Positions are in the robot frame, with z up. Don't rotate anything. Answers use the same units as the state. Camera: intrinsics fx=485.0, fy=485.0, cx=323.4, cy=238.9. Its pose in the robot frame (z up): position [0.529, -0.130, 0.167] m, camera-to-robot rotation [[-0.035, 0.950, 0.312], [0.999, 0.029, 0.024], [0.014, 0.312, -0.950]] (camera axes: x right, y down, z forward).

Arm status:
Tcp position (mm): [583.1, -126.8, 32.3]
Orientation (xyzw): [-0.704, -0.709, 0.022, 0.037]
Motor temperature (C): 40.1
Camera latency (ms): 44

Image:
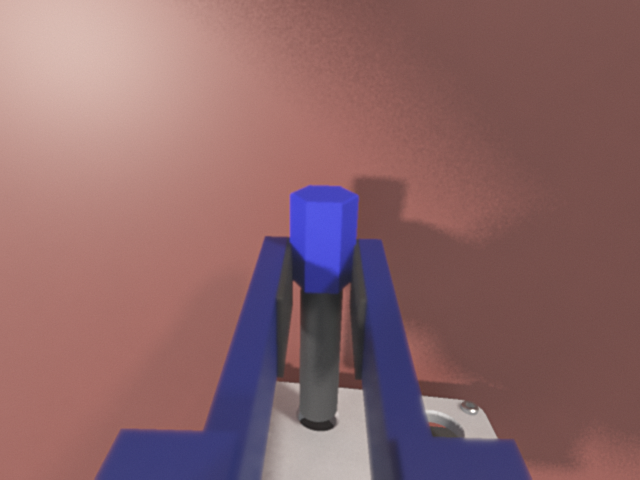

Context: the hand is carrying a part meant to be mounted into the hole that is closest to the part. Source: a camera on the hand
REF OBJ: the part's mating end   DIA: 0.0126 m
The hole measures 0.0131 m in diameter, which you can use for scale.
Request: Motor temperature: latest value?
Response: 40.1 C
